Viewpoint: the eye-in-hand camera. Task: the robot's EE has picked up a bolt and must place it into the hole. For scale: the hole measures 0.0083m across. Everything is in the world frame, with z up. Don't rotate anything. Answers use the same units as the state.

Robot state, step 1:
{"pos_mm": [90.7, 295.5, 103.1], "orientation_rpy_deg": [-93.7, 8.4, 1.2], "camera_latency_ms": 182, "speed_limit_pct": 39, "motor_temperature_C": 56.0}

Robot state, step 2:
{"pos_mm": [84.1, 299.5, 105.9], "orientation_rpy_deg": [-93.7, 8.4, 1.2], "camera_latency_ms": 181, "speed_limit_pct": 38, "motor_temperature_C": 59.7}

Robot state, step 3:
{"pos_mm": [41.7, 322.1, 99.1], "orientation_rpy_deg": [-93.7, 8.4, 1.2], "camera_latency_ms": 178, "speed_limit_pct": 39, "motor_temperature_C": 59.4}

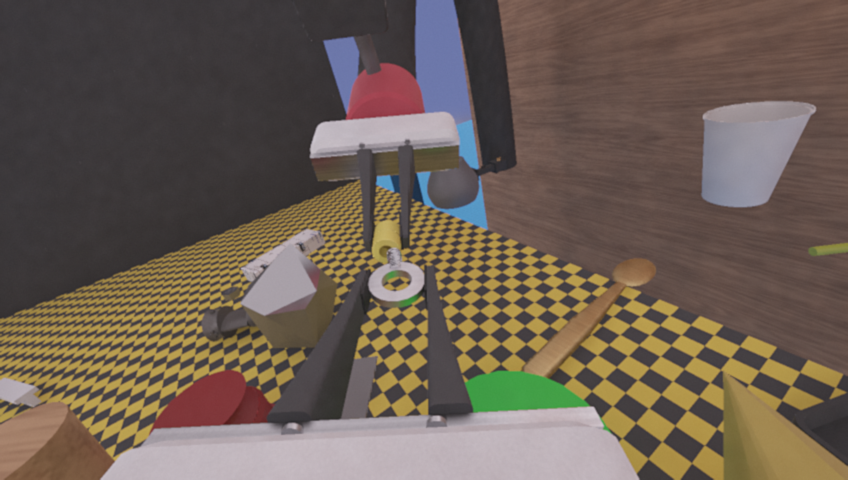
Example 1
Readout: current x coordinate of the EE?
41.7
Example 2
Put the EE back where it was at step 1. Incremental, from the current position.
[49.0, -26.6, 4.0]
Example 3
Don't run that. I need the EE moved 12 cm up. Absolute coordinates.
[41.7, 322.1, 219.1]
